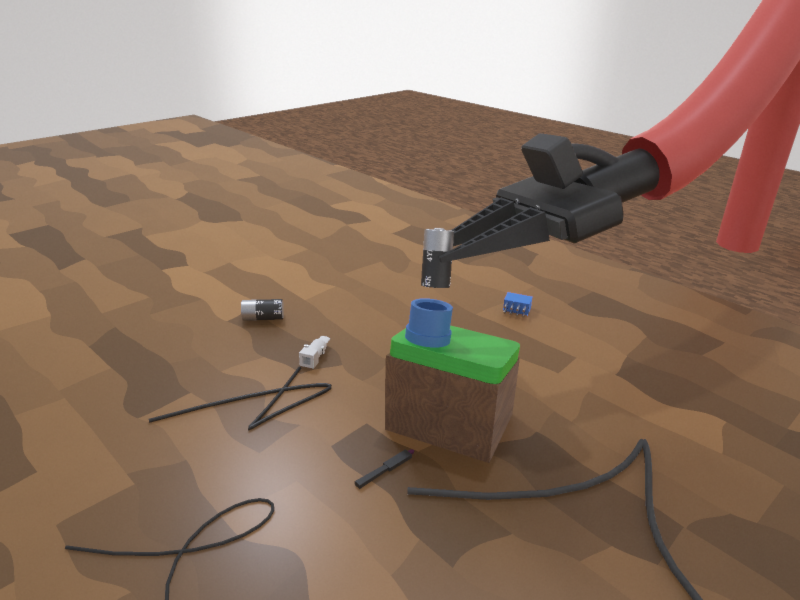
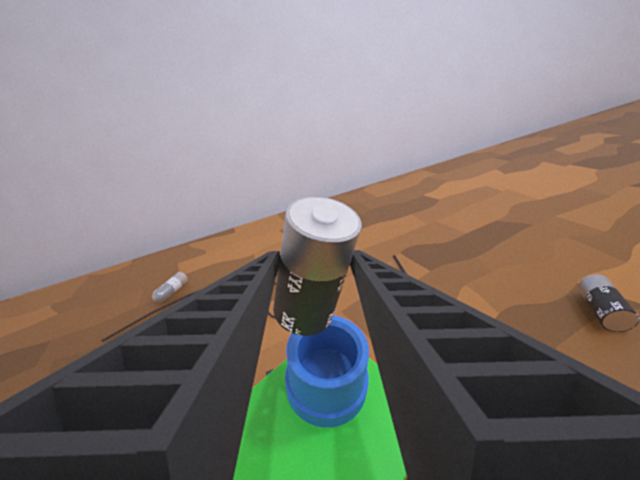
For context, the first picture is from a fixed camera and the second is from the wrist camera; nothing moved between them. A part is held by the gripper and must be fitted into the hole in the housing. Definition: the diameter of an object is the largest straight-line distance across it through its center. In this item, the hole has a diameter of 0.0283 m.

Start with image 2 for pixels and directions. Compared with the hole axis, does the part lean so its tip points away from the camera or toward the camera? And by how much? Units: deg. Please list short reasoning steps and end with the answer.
If it were straight, the part would be seen about 40° from end-on
It's seen about 39° from end-on
Its rear end leans 40 - 39 = 1° toward the camera, so its tip points away from the camera
So: Away, 1 degree

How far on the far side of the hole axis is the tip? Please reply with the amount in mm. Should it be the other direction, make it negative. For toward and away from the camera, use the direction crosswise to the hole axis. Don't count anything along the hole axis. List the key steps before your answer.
Image 2: tip at [303, 310], hole at [327, 347]
Image 1: tip at [435, 286], hole at [432, 304]
Let g be the gap along the axis, d the offset away from image 2's camera, and s the offset to the right in image 2
s ≈ -10.8 mm
In image 2 it looks 14.7 mm out along the axis: 0.55 g + 0.83 d + 0.05 s = 14.7
In image 1 it looks 16.5 mm out along the axis: 0.96 g - 0.13 d + 0.26 s = 16.5
Solving: g = 20.7 mm, d = 4.6 mm
So: 4.6

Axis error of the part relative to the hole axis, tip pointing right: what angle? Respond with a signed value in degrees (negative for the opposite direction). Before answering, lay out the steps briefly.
Tip at [303, 310]
50 mm back along its center line: [324, 216]
If it were straight, that would be at [298, 213]
The difference has a component of 25.7 px right
At about 2.96 px/mm, that's 25.7 / 2.96 = 8.7 mm
Its rear end leans asin(8.7 / 50) = 10° that way, so its tip points left
So: -10
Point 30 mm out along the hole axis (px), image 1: [436, 273]
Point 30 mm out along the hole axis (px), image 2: [328, 304]
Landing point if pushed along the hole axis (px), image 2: [304, 339]
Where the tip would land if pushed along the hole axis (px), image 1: [432, 308]
